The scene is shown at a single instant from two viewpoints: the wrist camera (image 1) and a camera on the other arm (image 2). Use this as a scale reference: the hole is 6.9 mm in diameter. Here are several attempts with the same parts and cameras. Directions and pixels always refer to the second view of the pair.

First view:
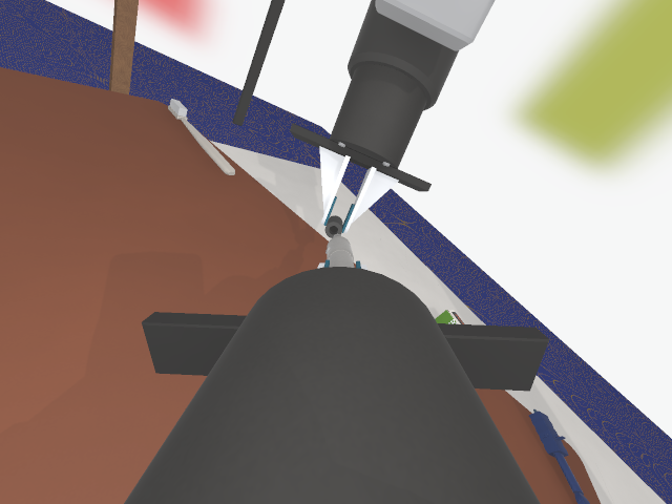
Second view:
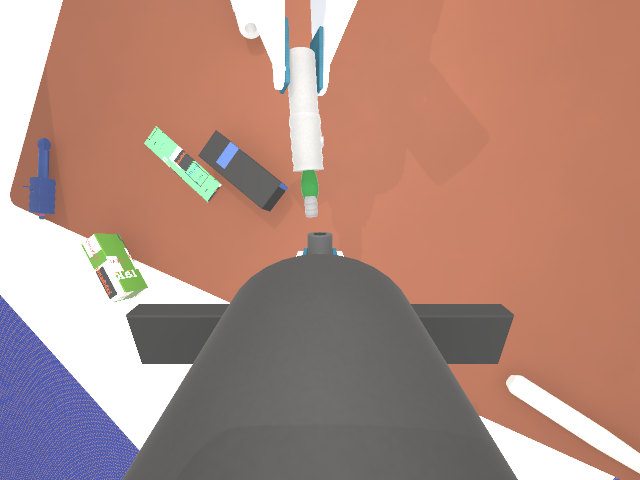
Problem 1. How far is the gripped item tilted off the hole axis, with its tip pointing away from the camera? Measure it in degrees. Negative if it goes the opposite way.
1

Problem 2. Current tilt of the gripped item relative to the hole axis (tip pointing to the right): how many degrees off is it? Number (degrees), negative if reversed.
4

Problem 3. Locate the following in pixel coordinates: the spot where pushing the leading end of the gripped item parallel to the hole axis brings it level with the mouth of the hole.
(312, 233)

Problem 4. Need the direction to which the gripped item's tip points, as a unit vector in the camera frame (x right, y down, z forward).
[0.06, 0.97, 0.24]

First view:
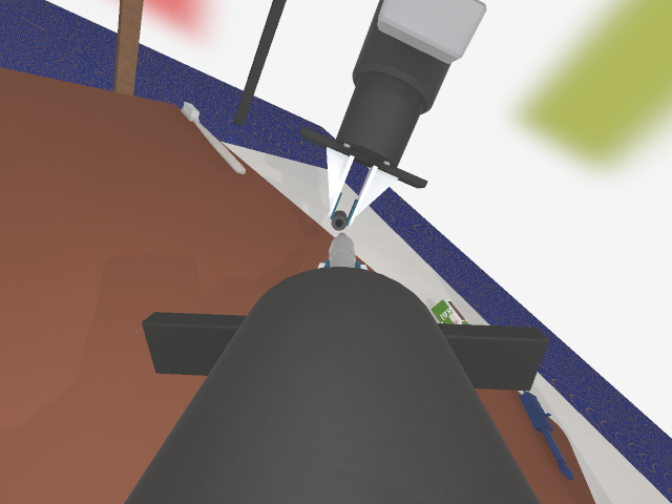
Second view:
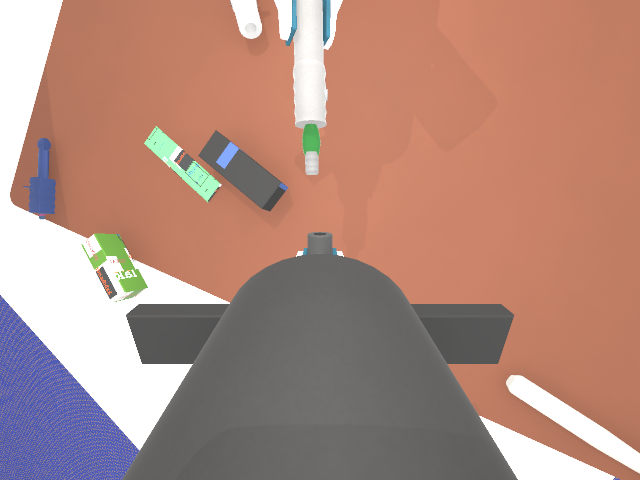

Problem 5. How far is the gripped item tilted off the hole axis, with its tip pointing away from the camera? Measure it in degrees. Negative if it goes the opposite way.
-1

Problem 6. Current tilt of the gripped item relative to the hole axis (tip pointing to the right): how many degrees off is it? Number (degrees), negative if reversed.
1

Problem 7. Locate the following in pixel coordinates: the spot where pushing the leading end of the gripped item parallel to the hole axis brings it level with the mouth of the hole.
(312, 233)

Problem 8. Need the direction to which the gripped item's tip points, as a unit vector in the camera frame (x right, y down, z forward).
[0.02, 0.98, 0.20]

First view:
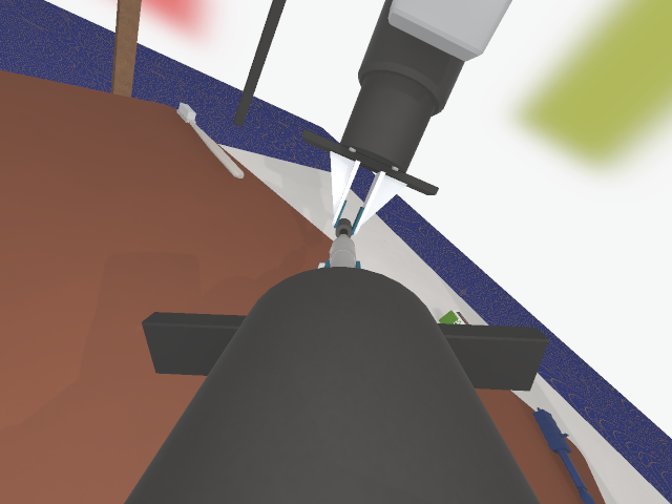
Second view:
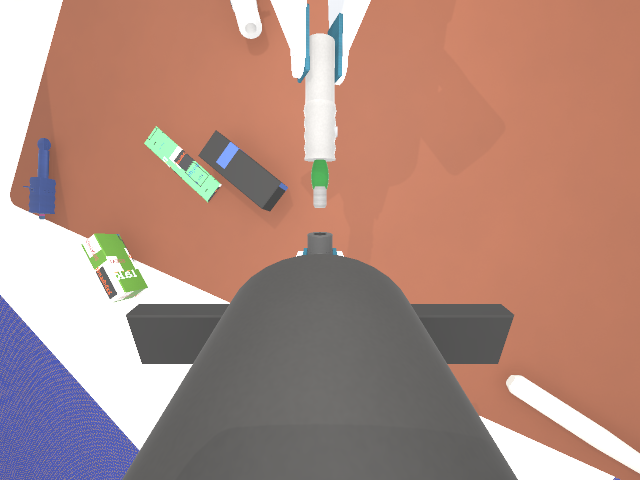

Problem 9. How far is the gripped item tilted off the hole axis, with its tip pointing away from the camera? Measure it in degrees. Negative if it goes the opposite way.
0

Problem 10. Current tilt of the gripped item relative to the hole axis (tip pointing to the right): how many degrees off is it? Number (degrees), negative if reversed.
0

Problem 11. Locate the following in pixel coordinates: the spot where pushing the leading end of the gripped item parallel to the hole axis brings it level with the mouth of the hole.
(319, 233)

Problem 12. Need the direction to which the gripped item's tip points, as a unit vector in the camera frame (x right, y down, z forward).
[0.00, 0.98, 0.21]

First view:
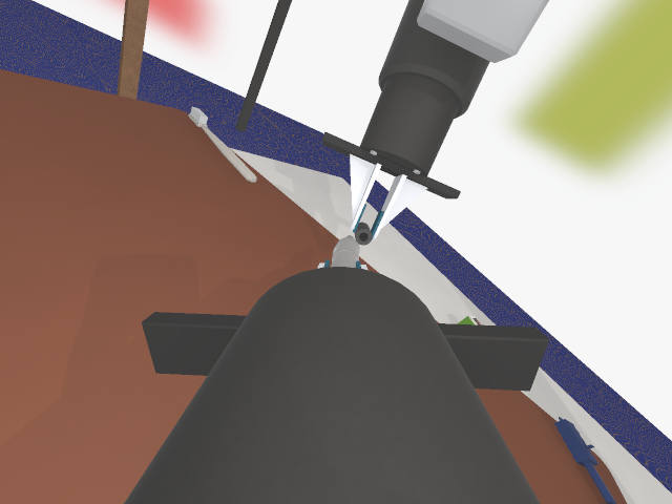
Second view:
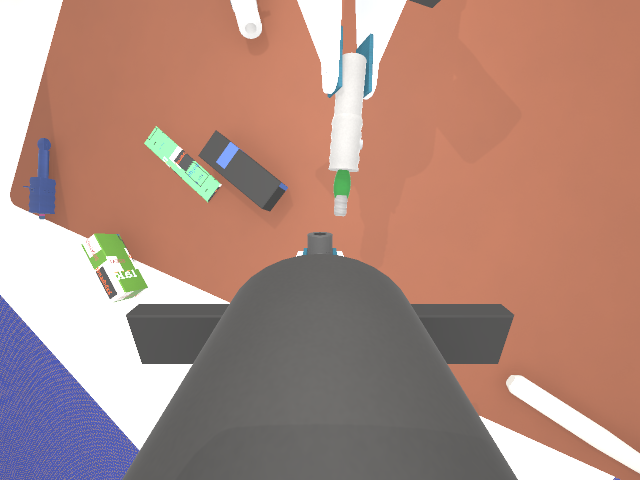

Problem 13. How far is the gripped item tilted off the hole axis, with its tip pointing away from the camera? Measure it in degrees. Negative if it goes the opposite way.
-2

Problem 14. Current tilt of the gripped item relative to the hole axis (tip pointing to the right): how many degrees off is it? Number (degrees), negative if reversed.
-4

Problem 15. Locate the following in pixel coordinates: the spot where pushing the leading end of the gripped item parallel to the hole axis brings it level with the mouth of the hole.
(339, 232)

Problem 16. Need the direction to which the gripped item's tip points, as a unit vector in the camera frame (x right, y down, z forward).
[-0.06, 0.98, 0.18]
